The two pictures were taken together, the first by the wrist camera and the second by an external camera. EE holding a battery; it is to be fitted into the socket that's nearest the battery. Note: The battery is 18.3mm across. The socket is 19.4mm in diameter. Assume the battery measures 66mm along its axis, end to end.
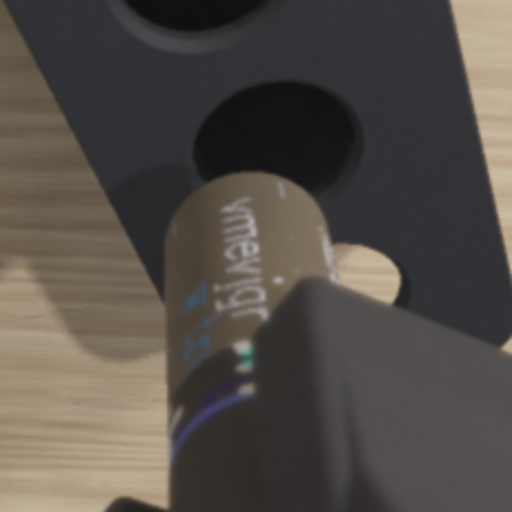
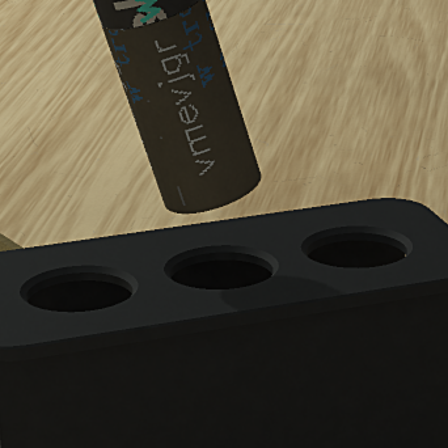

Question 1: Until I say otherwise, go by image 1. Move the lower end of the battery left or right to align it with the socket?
Right

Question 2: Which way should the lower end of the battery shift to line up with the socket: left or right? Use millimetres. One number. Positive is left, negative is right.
-4.6

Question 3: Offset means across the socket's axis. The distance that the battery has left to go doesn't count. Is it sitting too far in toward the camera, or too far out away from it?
Too far in toward the camera

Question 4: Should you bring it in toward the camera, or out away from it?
Out away from it

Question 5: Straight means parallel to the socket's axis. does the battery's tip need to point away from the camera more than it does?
no

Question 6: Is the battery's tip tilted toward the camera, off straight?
No.

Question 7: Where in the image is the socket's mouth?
[273, 155]

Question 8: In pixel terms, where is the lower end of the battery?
[245, 246]

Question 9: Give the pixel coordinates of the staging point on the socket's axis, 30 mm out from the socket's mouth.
[301, 333]

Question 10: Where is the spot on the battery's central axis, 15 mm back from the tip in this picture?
[254, 313]

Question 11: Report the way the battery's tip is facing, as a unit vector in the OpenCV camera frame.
[0.07, -0.60, 0.80]

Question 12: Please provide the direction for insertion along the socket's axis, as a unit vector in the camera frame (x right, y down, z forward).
[0.01, -0.79, 0.62]

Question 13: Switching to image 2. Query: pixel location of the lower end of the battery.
[213, 191]

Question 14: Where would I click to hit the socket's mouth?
[221, 266]

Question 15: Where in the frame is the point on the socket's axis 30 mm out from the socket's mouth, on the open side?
[214, 111]

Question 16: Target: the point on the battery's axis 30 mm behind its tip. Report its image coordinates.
[161, 34]

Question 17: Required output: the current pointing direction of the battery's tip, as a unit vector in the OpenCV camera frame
[0.26, 0.82, 0.50]

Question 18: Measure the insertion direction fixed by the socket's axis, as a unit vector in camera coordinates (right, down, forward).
[0.01, 0.87, 0.49]

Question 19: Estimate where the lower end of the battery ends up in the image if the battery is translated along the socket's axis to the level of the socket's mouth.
[217, 276]

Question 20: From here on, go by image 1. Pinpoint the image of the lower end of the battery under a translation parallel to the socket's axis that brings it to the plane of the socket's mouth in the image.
[233, 154]
